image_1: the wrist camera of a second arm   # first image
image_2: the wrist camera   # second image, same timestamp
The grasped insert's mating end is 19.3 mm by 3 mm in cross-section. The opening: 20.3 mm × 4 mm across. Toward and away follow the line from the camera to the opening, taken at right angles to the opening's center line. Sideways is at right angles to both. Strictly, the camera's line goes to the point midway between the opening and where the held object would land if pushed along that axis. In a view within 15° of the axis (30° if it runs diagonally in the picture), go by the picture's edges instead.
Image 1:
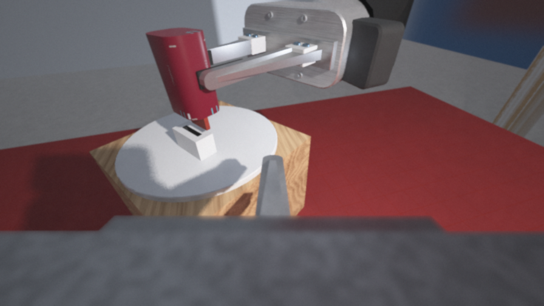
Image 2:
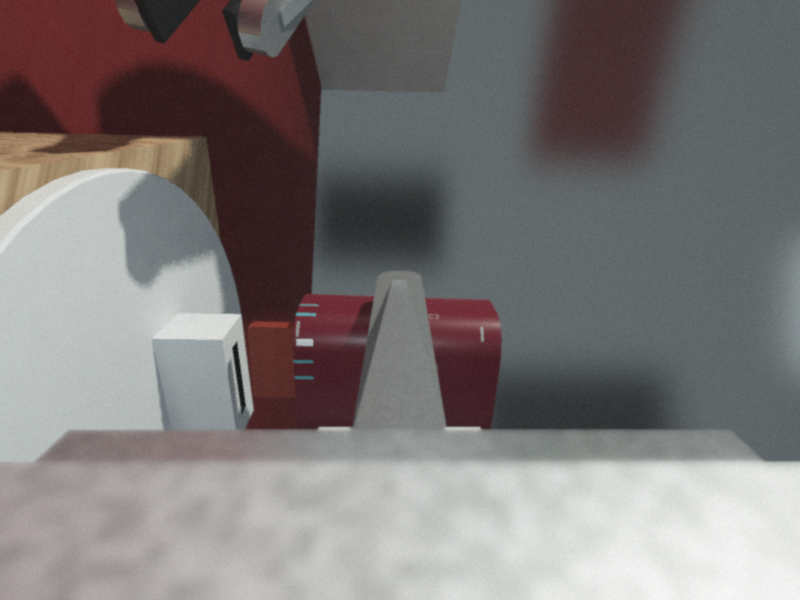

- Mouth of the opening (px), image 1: [191, 130]
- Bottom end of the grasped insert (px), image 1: [200, 125]
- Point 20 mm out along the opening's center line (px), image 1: [184, 105]
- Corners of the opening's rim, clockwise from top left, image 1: [181, 127], [186, 125], [202, 134], [197, 136]
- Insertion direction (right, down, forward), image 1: [0.03, 0.79, 0.62]
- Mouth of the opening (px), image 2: [239, 378]
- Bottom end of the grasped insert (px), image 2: [252, 359]
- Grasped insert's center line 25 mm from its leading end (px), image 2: [354, 362]
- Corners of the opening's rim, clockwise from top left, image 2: [237, 340], [246, 406], [241, 415], [232, 348]
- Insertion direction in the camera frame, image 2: [-1.00, -0.02, -0.01]
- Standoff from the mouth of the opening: 5.3 mm
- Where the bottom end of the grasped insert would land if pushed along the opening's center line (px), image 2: [230, 359]
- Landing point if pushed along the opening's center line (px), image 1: [202, 132]
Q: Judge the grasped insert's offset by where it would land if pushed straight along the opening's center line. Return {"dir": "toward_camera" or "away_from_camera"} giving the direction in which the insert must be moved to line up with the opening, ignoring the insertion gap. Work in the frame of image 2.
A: {"dir": "away_from_camera"}
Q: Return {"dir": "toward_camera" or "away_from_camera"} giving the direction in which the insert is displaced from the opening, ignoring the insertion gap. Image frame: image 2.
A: {"dir": "toward_camera"}
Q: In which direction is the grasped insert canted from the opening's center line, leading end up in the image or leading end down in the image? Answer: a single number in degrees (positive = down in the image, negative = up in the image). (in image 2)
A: -1
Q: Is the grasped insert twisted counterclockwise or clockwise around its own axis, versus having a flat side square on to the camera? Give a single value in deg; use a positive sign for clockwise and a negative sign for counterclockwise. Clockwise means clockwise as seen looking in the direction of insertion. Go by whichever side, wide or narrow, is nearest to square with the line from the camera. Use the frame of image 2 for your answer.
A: -29
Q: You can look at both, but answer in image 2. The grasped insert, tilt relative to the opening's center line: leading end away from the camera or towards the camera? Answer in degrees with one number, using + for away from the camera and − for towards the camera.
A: -1
